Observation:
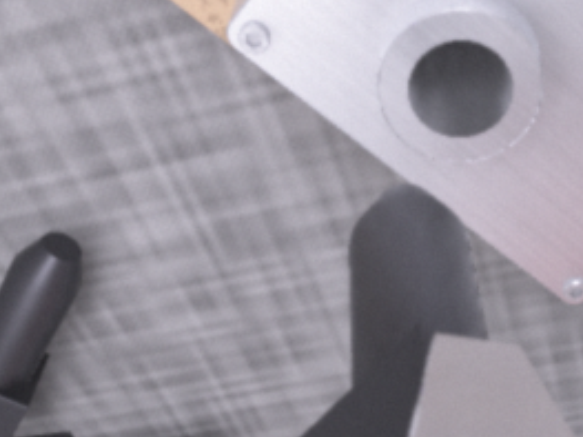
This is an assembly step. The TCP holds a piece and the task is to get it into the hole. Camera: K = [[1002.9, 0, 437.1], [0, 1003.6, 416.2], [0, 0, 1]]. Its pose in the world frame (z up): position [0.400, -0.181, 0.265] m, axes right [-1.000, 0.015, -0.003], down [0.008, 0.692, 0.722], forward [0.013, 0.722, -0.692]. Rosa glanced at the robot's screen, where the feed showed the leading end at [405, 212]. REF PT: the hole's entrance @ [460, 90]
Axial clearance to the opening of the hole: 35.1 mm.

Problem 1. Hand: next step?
Swing the piece's back end 5 deg left and 4 deg away from the camera, pivoting on its leading end. Shift the piece 10.7 mm right and 6.0 mm toward the camera. Then push it straight in.
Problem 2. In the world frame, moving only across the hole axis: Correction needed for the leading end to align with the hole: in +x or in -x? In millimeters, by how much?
-x, 10.8 mm
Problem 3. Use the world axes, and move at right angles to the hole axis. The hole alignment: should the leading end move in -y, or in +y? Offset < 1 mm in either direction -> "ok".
-y
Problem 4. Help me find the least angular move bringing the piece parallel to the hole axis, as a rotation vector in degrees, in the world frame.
[-4, 5, 0]
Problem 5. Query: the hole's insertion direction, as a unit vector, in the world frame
[0.00, 0.00, -1.00]
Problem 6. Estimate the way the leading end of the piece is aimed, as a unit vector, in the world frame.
[0.08, 0.08, -0.99]
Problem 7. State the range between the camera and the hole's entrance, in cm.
21.9 cm
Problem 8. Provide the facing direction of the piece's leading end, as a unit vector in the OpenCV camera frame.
[-0.08, -0.66, 0.74]
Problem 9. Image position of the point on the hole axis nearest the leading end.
[462, 185]
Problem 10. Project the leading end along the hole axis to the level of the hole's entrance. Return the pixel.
[409, 116]
